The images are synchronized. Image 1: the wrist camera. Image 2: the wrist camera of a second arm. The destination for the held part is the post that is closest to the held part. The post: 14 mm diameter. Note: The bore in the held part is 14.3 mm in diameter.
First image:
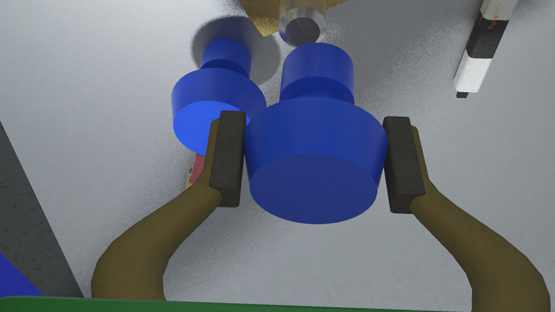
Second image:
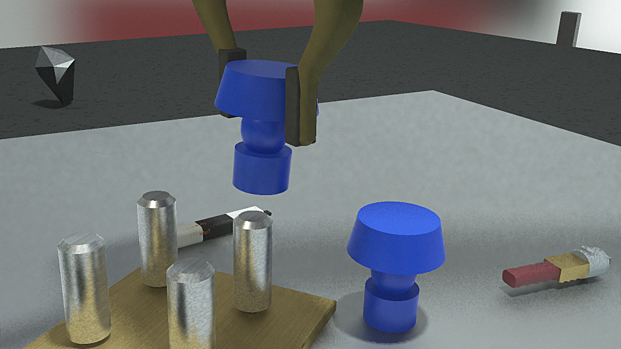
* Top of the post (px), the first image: (302, 32)
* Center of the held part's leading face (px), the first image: (317, 69)
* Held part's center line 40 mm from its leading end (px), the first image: (312, 186)
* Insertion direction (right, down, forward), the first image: [0.04, -0.76, 0.65]
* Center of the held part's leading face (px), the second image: (260, 184)
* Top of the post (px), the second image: (253, 215)
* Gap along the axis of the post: 9 mm
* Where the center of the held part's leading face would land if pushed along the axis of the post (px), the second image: (260, 207)
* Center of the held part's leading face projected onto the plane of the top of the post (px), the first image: (317, 50)

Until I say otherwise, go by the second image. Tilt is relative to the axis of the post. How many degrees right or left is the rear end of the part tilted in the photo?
3.8° right.

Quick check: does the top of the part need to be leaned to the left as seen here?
Yes.

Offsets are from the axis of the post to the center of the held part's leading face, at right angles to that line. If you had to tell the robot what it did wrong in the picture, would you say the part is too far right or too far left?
I'd say it's too far right.

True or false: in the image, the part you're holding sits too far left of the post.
False

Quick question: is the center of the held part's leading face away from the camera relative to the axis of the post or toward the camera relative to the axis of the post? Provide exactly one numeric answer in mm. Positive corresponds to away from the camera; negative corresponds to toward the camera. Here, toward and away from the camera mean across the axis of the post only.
7

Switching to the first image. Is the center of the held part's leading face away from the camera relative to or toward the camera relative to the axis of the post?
Away

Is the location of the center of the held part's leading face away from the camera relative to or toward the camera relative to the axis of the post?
Away
